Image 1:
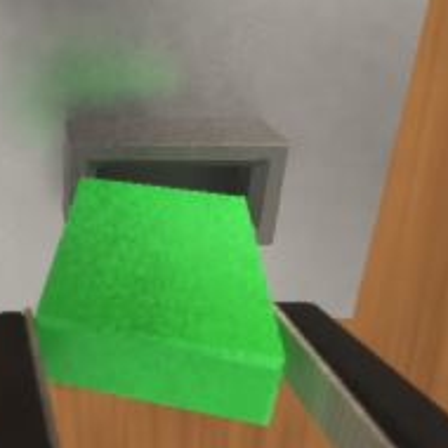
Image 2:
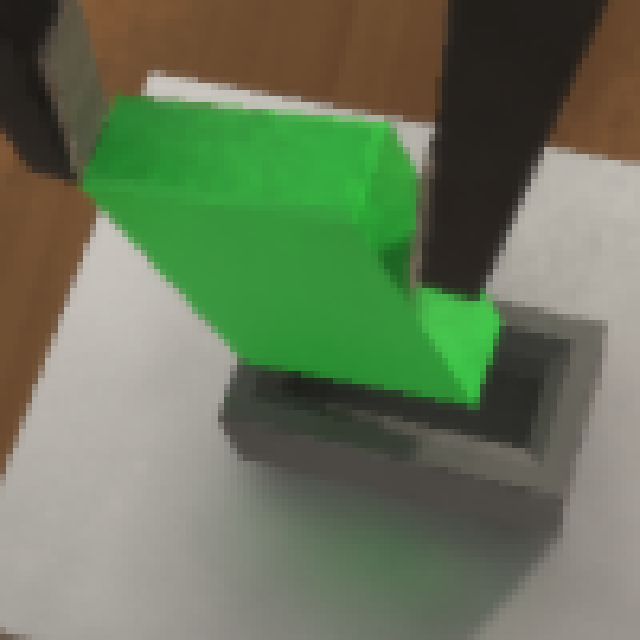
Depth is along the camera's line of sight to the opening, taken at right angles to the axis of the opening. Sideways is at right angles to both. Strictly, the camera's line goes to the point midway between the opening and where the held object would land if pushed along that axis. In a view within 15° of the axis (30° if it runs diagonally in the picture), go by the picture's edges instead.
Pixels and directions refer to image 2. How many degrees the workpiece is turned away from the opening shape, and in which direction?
2° clockwise
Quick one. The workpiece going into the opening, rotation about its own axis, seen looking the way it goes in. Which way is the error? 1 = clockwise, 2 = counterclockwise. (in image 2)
1
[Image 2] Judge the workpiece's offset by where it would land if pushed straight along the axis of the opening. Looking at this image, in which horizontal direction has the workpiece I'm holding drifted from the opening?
To the left.
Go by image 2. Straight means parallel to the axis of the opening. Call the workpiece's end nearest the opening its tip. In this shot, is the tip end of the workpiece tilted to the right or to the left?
It's tilted to the right.
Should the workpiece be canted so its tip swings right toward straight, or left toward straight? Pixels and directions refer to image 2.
Left
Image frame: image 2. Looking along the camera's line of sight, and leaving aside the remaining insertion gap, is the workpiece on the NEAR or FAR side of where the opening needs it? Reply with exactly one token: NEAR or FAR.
FAR
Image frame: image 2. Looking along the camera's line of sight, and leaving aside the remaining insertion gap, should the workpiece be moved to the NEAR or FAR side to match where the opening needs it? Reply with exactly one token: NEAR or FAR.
NEAR
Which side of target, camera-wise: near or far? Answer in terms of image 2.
Far.
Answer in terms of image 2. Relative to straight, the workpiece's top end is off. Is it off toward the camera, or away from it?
away
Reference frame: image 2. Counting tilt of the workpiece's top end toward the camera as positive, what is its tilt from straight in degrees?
-5°
